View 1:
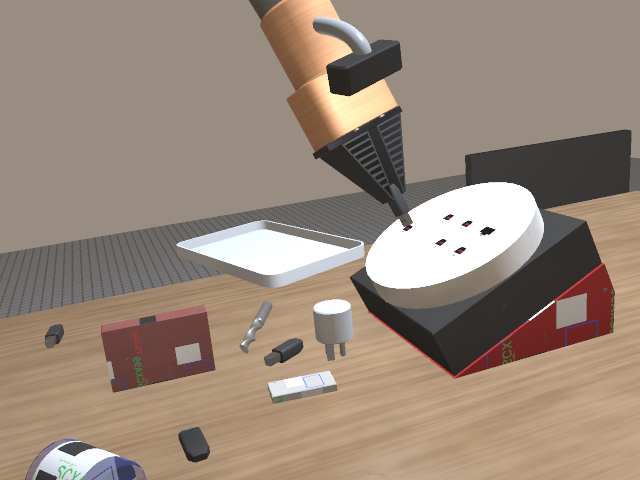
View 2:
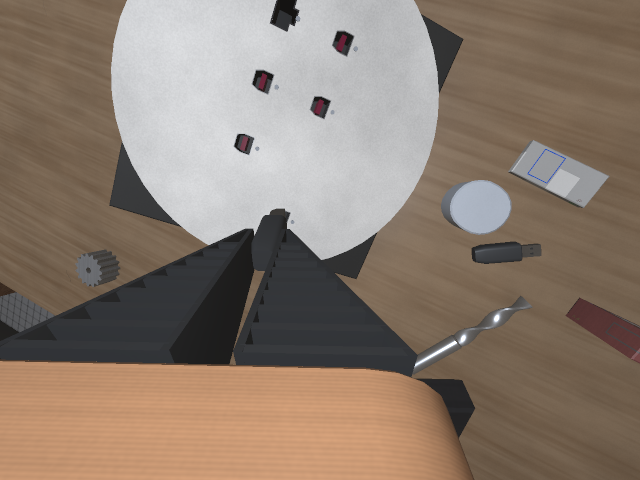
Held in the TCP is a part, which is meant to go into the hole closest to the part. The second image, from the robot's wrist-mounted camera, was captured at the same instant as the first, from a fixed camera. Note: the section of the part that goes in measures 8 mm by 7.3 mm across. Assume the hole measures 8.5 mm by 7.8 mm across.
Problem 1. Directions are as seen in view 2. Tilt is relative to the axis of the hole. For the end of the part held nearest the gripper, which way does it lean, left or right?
left
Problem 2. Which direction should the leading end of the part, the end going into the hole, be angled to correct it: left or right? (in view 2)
left
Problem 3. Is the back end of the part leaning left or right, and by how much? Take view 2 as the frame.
Left, 9°
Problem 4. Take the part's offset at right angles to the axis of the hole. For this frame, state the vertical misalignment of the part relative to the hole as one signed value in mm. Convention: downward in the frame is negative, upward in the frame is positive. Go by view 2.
+2 mm
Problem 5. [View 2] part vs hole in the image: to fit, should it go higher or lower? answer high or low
low
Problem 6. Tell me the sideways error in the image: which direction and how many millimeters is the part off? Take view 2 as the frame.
Left, 1 mm
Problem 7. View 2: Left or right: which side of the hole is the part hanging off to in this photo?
left
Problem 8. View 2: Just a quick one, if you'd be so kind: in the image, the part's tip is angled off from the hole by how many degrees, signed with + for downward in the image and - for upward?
-13°
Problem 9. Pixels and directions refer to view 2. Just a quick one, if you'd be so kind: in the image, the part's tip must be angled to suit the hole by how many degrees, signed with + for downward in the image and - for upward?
+13°
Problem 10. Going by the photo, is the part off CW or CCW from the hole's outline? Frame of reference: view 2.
It's off 22° CCW.
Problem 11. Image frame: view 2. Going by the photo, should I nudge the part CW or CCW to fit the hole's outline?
Nudge it 22° CW.
